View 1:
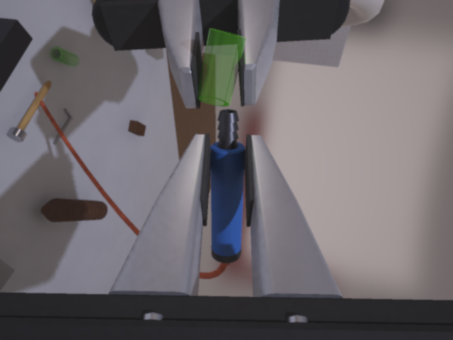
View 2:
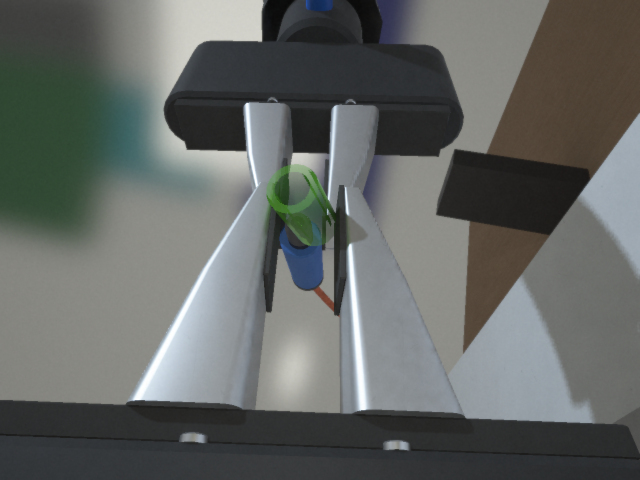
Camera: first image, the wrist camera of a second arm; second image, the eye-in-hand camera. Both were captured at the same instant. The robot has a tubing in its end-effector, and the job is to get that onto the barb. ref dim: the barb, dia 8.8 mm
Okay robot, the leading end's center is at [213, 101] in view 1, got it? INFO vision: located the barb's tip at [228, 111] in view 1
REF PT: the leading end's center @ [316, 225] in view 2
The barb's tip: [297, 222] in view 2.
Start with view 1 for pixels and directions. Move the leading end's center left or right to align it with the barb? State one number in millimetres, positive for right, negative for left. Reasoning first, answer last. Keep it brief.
Leading end at [213, 101], barb at [228, 111]
Gap along the axis ≈ 3.5 mm
Pushed straight on, it lands at [213, 109]
Its miss has a component of 15.0 px left
Scale that way ≈ 2.51 px/mm
Offset = 15.0 / 2.51 = 6.0 mm
So: 6.0

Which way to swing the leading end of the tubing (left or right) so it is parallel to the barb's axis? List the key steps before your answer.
Leading end at [213, 101]
20 mm back along its center line: [224, 48]
If it were straight, that would be at [213, 46]
The difference has a component of 11.8 px right
At about 2.73 px/mm, that's 11.8 / 2.73 = 4.3 mm
Its tail end leans asin(4.3 / 20) = 12° that way, so its leading end points left
So: Right

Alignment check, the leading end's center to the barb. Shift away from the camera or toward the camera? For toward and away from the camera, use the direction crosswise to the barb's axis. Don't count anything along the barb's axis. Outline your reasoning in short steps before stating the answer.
View 1: leading end at [213, 101], barb at [228, 111]
View 2: leading end at [316, 225], barb at [297, 222]
Let g be the gap along the axis, d the offset away from view 1's camera, and s the offset to the right in view 1
s ≈ -6.0 mm
In view 1 it looks 3.9 mm out along the axis: 0.97 g + 0.25 d + 0.01 s = 3.9
In view 2 it looks -1.8 mm out along the axis: 0.36 g - 0.91 d + 0.2 s = -1.8
Solving: g = 3.6 mm, d = 2.1 mm
So: Toward

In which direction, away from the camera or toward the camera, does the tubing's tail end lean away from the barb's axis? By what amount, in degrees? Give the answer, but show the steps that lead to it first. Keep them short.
If it were straight, the tubing would be seen about 78° from end-on
It's seen about 76° from end-on
Its tail end leans 78 - 76 = 2° toward the camera, so its leading end points away from the camera
So: Toward, 2°
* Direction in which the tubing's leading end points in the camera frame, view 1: [-0.23, 0.87, 0.44]
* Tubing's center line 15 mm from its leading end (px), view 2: [303, 205]
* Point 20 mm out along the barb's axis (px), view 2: [292, 196]
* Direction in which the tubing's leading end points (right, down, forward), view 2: [0.23, 0.33, 0.92]
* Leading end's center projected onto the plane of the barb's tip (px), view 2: [316, 229]

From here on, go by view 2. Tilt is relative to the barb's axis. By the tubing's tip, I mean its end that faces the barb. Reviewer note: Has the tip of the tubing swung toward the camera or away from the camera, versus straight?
The tip has swung 3° toward the camera.
